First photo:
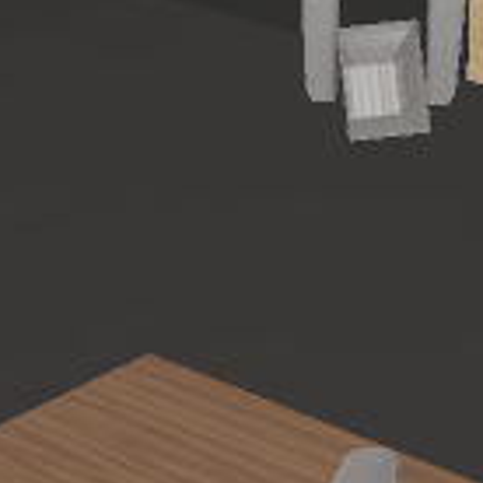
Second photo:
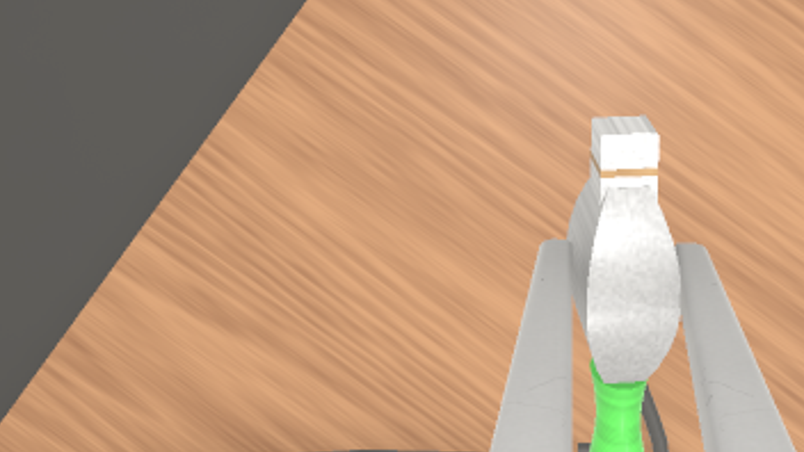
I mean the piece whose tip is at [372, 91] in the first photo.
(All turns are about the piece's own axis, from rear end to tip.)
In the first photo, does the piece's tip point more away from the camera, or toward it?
Toward

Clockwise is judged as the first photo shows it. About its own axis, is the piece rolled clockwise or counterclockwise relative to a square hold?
Counterclockwise

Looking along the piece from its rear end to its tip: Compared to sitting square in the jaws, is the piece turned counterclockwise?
No

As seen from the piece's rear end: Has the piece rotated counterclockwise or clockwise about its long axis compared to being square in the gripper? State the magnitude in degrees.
9° clockwise
